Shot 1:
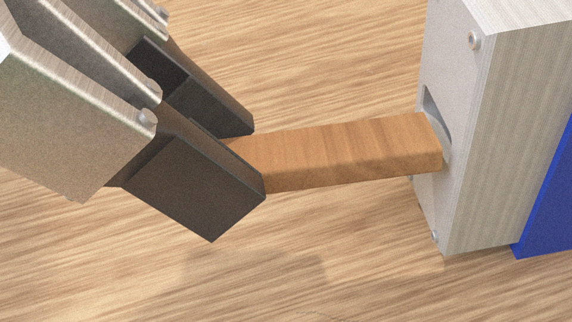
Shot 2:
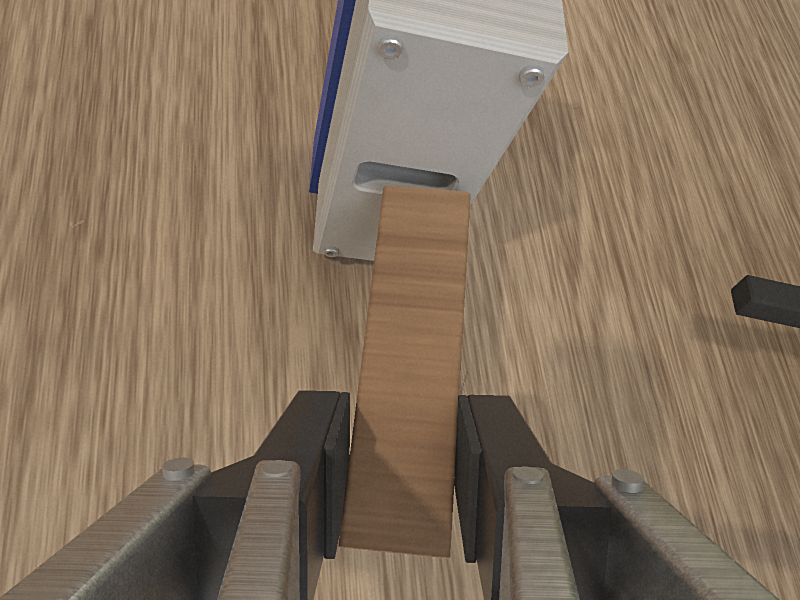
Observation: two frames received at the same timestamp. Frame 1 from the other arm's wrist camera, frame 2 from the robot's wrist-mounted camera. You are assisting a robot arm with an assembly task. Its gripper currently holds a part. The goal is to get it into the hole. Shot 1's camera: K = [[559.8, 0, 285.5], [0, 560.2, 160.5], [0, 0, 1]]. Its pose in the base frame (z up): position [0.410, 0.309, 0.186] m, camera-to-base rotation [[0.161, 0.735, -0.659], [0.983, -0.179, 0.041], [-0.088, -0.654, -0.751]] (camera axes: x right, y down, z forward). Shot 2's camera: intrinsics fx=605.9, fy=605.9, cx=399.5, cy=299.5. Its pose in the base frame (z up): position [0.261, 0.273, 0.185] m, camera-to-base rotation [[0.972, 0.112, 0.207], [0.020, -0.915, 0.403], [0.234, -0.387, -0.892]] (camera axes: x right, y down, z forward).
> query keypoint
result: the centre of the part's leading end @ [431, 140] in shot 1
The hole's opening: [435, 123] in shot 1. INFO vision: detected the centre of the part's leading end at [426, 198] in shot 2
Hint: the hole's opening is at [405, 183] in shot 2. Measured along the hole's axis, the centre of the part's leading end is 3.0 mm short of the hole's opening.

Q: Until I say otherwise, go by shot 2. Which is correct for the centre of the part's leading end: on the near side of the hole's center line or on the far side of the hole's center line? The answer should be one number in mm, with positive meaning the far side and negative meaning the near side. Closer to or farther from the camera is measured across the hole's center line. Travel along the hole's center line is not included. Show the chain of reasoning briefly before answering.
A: Shot 2: tip at [426, 198], hole at [405, 183]
Shot 1: tip at [431, 140], hole at [435, 123]
Let g be the gap along the axis, d the offset away from shot 2's camera, and s the offset to the right in shot 2
s ≈ 5.6 mm
In shot 2 it looks 3.8 mm out along the axis: 0.82 g + 0.57 d - 0.01 s = 3.8
In shot 1 it looks 5.1 mm across the axis (down is positive): 0.84 d + 0.55 s = 5.1
Solving: g = 3.0 mm, d = 2.4 mm
Answer: 2.4

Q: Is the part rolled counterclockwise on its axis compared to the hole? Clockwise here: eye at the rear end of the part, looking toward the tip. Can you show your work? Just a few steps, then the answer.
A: Across its tip, its midline runs from [383, 194] to [469, 201]
Matched to the hole, that would run from [384, 189] to [467, 207]
So it's rolled about 14° counterclockwise
Answer: yes

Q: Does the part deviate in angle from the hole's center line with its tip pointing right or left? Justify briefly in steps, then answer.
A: Tip at [426, 198]
50 mm back along its center line: [409, 380]
If it were straight, that would be at [425, 381]
The difference has a component of 16.1 px left
At about 4.34 px/mm, that's 16.1 / 4.34 = 3.7 mm
Its rear end leans asin(3.7 / 50) = 4° that way, so its tip points right
Answer: right
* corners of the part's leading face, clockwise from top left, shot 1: [422, 109], [442, 148], [441, 173], [421, 132]
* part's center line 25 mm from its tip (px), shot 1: [352, 151]
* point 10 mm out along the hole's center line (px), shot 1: [404, 128]
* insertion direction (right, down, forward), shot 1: [0.98, -0.18, 0.04]
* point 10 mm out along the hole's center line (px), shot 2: [404, 215]
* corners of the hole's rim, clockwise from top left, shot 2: [360, 161], [459, 177], [445, 202], [352, 188]
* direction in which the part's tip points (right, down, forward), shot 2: [0.09, -0.91, 0.40]
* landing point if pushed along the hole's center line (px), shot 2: [426, 188]
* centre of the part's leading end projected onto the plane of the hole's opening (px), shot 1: [441, 138]

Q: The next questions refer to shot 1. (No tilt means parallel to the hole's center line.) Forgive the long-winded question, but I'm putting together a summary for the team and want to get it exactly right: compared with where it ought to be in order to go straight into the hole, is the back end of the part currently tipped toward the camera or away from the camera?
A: Away
